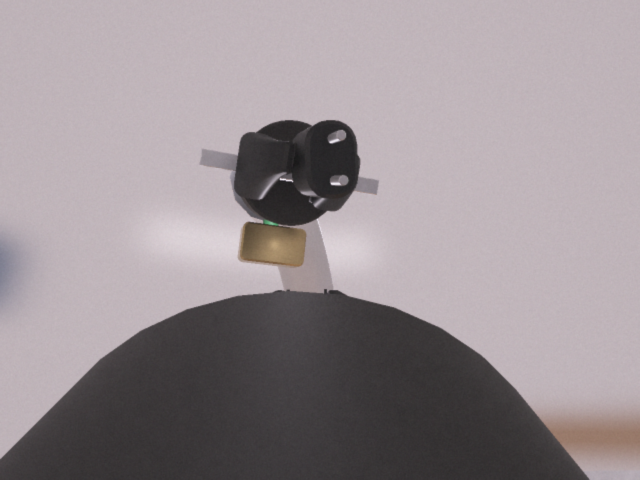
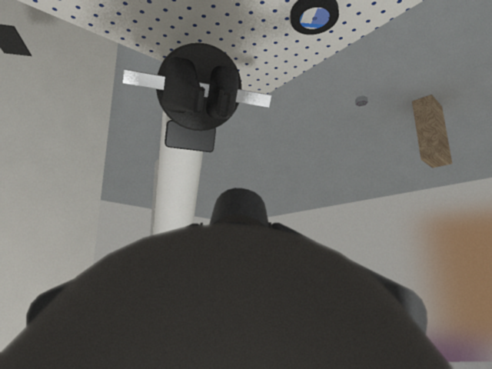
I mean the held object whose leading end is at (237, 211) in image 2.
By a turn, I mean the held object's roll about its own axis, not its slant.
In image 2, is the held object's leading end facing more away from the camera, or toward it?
Away

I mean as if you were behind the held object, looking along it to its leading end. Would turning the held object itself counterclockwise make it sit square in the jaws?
Yes

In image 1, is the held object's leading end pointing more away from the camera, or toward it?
Toward

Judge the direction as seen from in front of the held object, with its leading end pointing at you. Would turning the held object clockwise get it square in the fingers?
Yes

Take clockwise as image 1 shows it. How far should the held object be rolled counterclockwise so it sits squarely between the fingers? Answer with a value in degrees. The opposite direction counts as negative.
-13

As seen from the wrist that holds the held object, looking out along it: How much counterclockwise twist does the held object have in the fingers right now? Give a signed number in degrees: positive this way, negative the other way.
-13
